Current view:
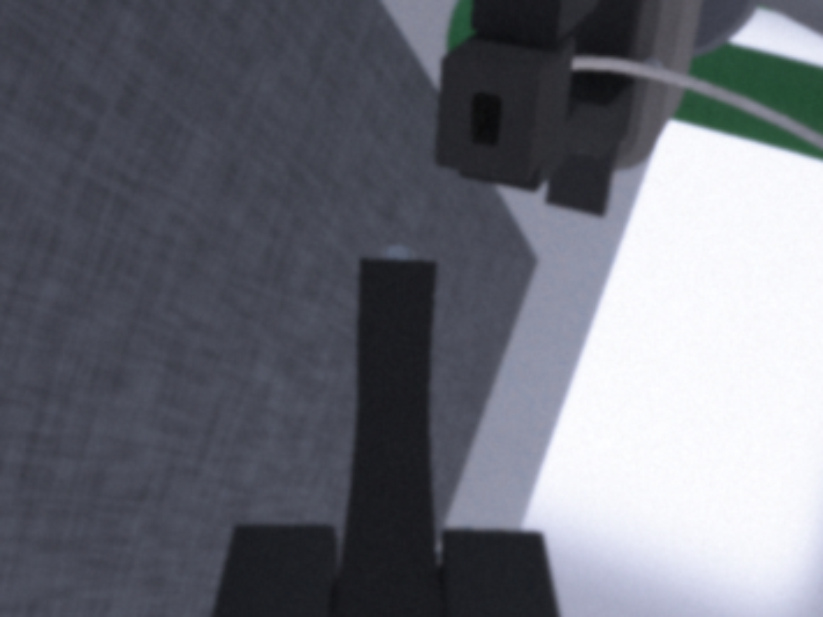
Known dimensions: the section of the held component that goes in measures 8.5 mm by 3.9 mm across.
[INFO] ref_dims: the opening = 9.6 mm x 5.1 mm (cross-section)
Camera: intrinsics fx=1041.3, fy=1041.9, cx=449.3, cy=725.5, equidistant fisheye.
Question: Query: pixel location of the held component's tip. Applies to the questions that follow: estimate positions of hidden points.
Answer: [397, 266]

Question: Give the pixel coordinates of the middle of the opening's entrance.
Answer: [485, 119]

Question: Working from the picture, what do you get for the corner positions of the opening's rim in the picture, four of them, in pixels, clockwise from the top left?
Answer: [472, 90], [502, 96], [497, 147], [468, 142]

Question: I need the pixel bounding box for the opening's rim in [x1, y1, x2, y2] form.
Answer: [468, 90, 502, 147]

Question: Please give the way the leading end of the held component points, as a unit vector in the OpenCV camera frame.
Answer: [-0.02, -0.82, 0.57]

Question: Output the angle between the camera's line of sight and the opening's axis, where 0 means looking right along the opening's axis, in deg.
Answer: 27 degrees

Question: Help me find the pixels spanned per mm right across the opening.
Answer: 5.8

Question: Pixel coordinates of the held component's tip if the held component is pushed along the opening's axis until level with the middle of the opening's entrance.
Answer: [509, 137]

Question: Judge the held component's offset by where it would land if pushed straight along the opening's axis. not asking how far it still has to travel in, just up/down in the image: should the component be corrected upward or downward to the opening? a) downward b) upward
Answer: b

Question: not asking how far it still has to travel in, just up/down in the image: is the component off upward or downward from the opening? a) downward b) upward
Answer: a

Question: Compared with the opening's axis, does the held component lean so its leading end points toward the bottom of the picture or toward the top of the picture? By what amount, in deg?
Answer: Up, 1 degree

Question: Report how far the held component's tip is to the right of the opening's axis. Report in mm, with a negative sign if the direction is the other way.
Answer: +4

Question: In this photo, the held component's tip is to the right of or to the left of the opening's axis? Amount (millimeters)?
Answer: Right, 4 mm

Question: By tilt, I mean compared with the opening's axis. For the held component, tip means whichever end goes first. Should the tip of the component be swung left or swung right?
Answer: It should be swung right.
